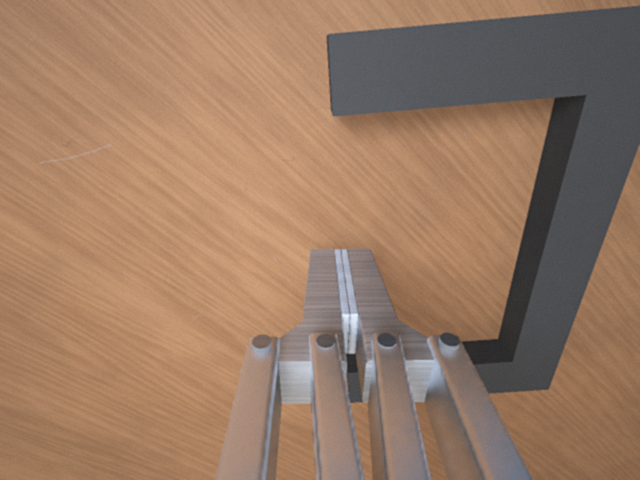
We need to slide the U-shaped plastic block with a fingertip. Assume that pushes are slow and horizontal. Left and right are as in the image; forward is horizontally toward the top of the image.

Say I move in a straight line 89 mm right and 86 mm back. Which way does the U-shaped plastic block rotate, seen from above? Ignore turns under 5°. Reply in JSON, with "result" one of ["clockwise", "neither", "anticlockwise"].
{"result": "anticlockwise"}
